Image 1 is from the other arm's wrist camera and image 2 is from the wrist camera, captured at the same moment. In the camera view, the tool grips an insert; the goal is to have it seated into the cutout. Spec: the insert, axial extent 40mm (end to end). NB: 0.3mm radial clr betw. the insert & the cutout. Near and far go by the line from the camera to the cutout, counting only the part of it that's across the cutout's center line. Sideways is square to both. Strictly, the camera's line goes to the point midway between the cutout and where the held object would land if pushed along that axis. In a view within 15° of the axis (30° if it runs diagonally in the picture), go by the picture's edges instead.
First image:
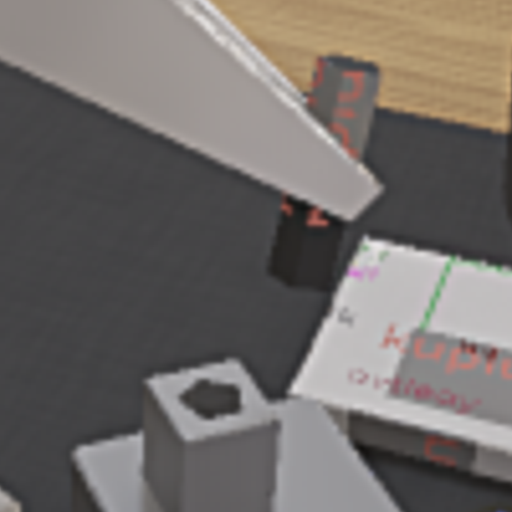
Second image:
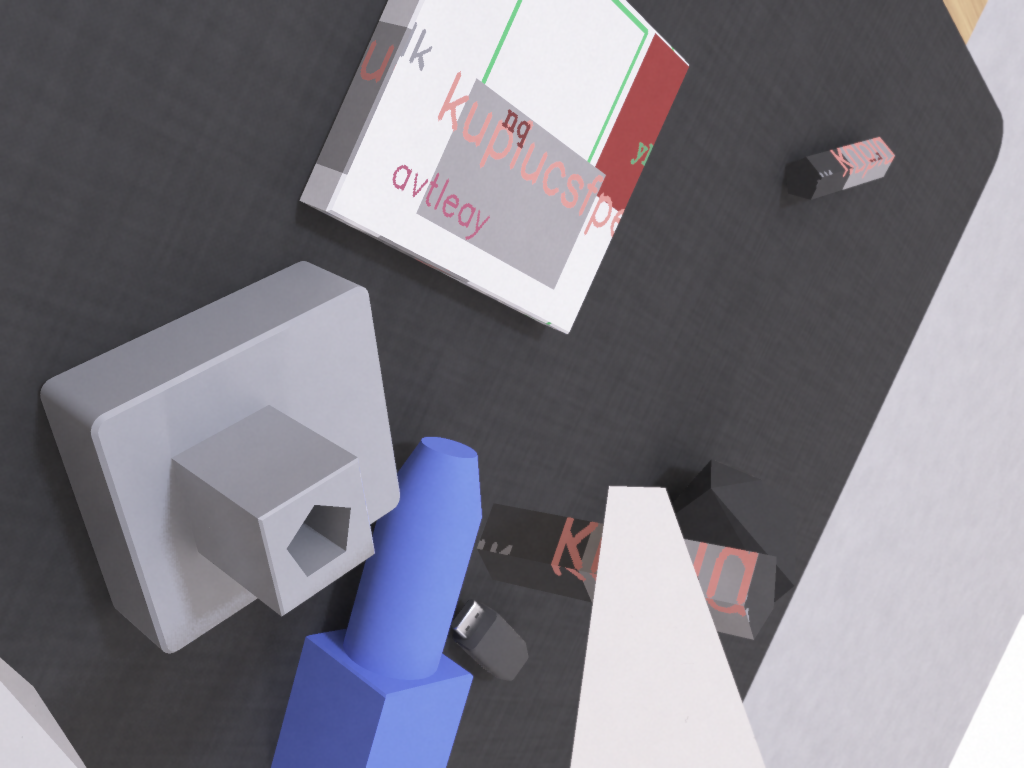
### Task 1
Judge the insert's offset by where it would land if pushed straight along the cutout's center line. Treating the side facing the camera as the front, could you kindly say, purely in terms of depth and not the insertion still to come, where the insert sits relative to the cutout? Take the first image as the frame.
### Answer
Behind it

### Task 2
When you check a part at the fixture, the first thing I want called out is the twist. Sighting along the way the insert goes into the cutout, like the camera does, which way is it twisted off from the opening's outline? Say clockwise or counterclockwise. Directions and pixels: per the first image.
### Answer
clockwise

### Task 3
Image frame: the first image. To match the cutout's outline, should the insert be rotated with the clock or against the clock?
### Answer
against

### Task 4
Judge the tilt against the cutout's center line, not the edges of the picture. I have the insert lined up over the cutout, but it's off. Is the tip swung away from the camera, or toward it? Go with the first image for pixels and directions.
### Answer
Toward the camera.

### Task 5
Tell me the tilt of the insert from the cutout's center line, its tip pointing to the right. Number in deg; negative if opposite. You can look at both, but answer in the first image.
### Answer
-8
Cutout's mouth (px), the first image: [212, 399]
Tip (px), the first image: [299, 278]
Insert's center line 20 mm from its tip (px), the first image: [324, 174]
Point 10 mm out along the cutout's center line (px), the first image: [214, 354]
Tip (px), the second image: [500, 538]
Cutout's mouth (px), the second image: [321, 538]
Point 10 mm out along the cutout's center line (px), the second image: [363, 566]
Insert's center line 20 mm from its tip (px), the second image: [621, 563]
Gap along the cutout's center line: 22.0 mm
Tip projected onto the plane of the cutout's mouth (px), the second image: [401, 480]
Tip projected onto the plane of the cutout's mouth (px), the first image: [291, 377]
